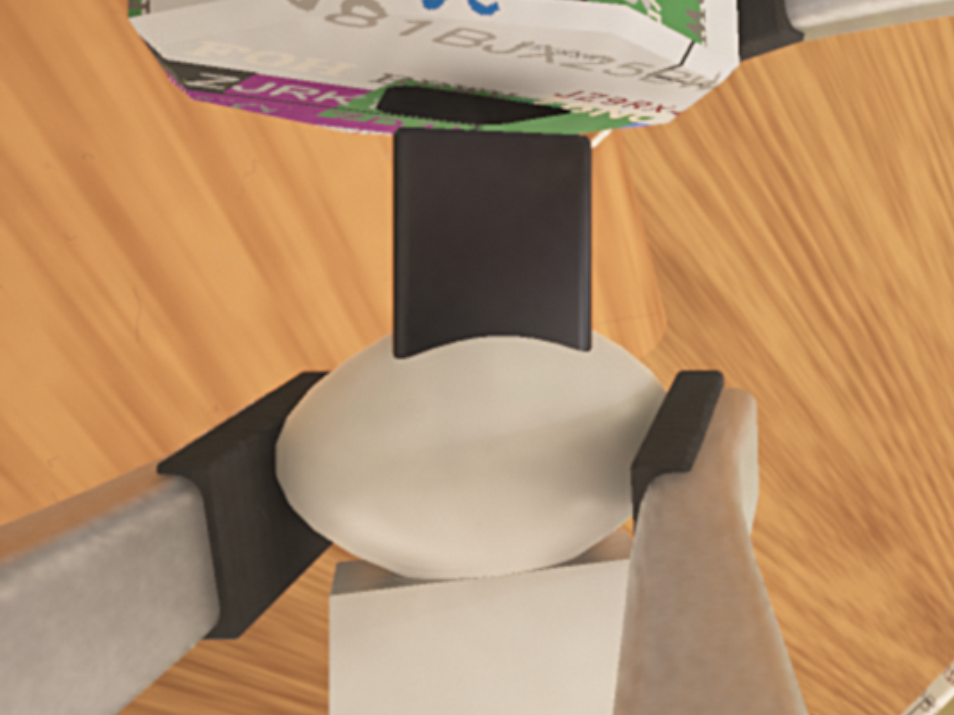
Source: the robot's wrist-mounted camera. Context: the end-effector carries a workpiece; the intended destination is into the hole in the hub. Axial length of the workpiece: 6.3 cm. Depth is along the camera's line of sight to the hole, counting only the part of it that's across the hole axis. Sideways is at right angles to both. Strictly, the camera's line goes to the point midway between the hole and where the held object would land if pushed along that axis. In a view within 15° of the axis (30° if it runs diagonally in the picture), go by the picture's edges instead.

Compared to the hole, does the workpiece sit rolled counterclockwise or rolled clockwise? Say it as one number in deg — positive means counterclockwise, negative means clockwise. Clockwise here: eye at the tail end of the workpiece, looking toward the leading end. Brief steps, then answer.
Across its leading end, its midline runs from (399, 131) to (579, 139)
Matched to the hole, that would run from (408, 128) to (566, 141)
So it's rolled about 25° counterclockwise
Final answer: 25
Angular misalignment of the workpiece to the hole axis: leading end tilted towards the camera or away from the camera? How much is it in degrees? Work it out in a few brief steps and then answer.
If it were straight, the workpiece would be seen about 79° from end-on
It's seen about 85° from end-on
Its tail end leans 85 - 79 = 6° away from the camera, so its leading end points towards the camera
Final answer: 6° towards
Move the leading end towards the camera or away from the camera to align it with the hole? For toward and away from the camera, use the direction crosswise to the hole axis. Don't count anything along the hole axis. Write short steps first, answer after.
Leading end at (492, 135), hole at (463, 108)
Gap along the axis ≈ 5.2 mm
Pushed straight in, it lands at (491, 86)
Its miss has a component of 23.7 px towards the camera
Scale that way ≈ 2.1 px/mm
Offset = 23.7 / 2.1 = 11.3 mm
Final answer: Away
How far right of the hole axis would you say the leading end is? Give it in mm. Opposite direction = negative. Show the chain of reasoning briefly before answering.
Leading end at (492, 135), hole at (463, 108)
Gap along the axis ≈ 5.2 mm
Pushed straight in, it lands at (491, 86)
Its miss has a component of 28.0 px right
Scale that way ≈ 9.81 px/mm
Offset = 28.0 / 9.81 = 2.9 mm
Final answer: 2.9
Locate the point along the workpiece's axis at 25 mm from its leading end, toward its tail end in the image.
(492, 374)
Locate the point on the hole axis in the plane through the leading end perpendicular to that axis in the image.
(464, 154)
